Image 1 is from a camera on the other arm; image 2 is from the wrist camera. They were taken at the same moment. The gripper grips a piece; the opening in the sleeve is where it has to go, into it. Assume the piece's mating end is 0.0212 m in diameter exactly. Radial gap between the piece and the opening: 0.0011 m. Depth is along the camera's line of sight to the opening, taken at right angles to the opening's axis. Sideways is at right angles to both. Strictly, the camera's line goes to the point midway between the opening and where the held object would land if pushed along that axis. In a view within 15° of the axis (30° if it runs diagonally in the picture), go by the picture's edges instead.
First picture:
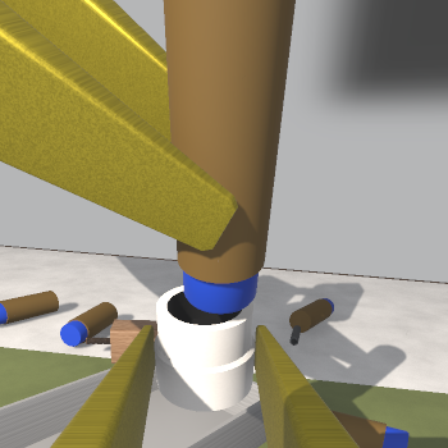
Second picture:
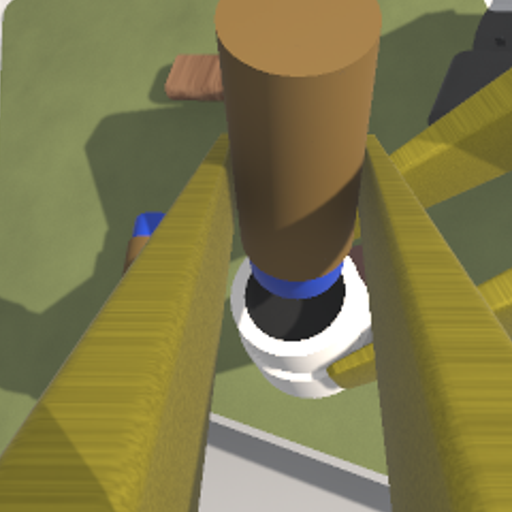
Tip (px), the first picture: (219, 291)
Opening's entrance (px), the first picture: (204, 304)
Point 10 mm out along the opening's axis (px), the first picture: (204, 275)
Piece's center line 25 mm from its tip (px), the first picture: (222, 211)
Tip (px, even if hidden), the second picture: (296, 257)
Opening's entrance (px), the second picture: (294, 291)
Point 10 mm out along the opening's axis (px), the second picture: (287, 273)
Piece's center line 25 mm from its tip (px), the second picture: (297, 195)
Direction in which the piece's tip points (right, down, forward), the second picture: [0.00, 0.59, 0.81]
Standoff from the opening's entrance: 6.4 mm
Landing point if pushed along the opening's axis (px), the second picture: (301, 269)
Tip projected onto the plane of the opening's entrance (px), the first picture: (219, 310)

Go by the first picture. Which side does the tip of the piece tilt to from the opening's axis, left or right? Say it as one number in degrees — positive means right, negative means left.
0

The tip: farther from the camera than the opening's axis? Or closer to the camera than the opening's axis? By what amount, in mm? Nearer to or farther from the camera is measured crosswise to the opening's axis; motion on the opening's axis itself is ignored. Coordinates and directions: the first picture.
3.3 mm closer

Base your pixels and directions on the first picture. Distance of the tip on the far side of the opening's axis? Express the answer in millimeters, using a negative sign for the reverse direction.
-3.3

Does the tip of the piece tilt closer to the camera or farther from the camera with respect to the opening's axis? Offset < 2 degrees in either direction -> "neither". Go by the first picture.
Farther

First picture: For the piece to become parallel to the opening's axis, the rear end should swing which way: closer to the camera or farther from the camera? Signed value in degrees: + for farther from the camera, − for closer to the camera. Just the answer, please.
+10

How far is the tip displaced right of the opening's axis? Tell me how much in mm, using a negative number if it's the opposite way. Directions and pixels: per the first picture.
+4.5

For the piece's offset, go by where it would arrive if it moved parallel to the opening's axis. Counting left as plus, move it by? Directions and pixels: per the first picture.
4.5 mm
